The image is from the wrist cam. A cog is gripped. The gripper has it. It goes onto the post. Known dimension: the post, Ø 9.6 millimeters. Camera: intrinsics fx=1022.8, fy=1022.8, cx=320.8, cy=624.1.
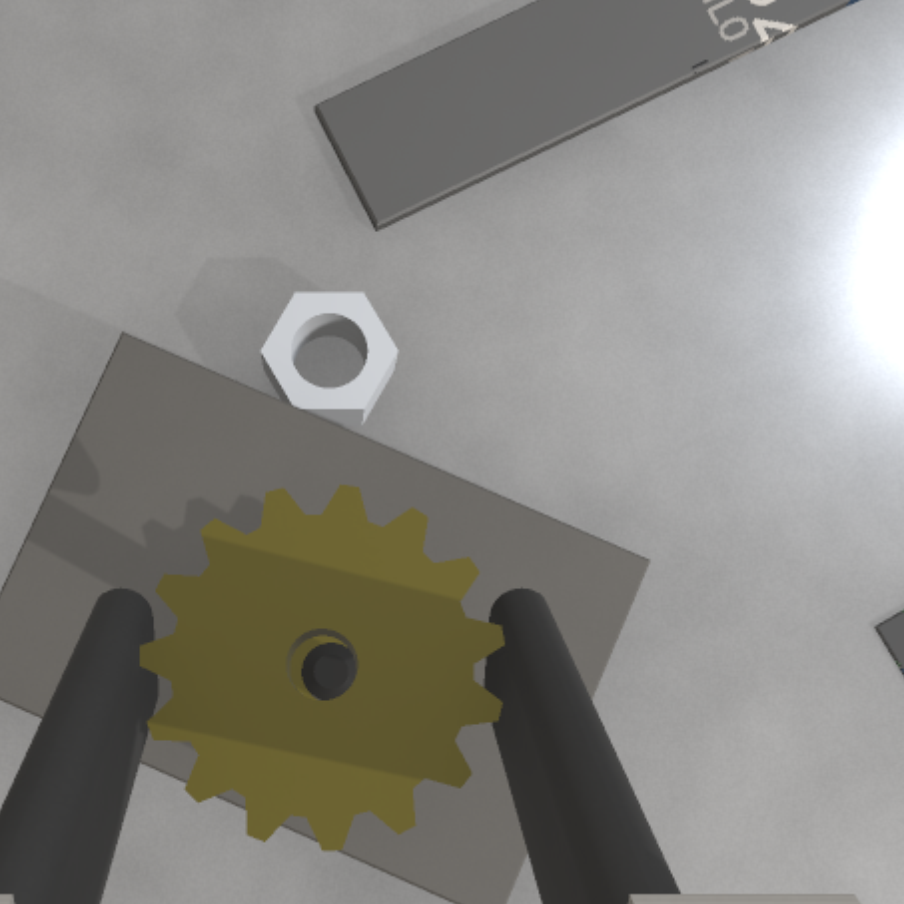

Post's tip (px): (331,671)
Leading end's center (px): (322,668)
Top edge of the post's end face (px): (331,654)
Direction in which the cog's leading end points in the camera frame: [0.01, 0.08, 1.00]
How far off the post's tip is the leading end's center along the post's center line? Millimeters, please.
Unclear from nearly end-on: roughly 7 to 24 mm. A look from the side would help.
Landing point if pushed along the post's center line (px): (322,671)
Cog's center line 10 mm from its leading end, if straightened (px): (322,666)
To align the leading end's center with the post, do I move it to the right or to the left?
Right
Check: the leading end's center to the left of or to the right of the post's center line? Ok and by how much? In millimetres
1.3 mm left
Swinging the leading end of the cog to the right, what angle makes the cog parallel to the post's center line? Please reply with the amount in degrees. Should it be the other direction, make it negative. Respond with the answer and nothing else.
-0.4
